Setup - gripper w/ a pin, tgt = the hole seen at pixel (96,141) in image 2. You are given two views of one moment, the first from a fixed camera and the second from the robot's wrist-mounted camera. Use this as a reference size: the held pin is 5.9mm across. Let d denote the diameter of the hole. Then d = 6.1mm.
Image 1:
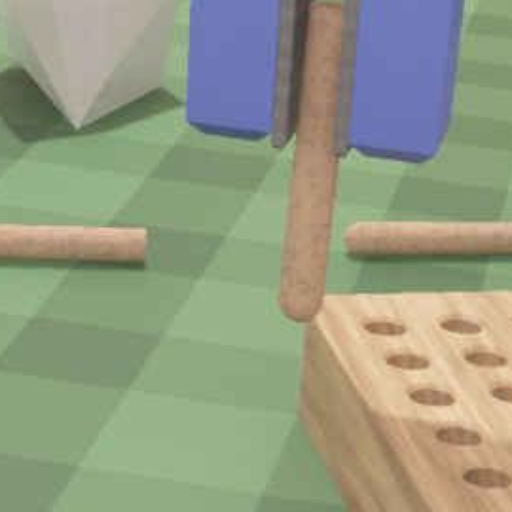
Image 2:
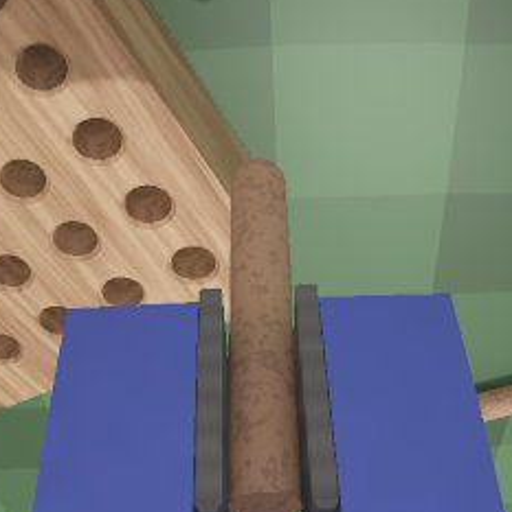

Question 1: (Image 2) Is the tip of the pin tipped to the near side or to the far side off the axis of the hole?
Near side

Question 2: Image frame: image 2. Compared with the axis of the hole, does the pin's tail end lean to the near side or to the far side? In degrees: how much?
5 degrees to the far side

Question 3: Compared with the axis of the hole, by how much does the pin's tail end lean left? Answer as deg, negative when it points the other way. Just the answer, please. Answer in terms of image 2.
0

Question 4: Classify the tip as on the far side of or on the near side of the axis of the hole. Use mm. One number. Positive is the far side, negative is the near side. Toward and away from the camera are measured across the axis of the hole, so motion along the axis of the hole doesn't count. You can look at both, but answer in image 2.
-3.3

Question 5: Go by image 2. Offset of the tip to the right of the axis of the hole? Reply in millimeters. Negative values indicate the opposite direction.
+18.6

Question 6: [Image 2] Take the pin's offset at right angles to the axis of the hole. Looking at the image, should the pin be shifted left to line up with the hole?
Yes
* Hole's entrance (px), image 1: [432, 394]
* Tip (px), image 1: [298, 320]
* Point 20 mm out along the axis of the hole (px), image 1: [449, 252]
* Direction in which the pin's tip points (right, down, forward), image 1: [-0.12, 0.89, 0.44]
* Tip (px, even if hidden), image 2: [258, 168]
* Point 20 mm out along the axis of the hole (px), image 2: [71, 250]
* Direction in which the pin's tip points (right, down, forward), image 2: [0.00, -0.83, 0.56]
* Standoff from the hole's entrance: 7.6 mm
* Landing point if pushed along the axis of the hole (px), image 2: [256, 132]
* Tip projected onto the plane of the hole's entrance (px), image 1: [294, 373]

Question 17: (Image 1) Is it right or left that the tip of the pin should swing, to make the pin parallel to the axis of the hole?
Right

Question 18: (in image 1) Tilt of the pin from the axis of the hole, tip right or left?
Left
